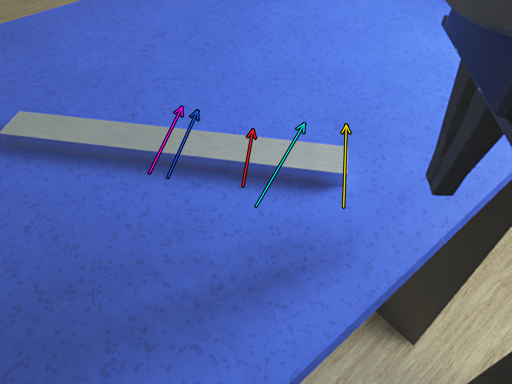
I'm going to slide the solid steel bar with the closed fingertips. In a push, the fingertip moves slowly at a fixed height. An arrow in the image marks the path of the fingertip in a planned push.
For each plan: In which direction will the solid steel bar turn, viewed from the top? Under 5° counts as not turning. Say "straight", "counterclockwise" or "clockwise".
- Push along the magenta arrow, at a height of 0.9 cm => clockwise
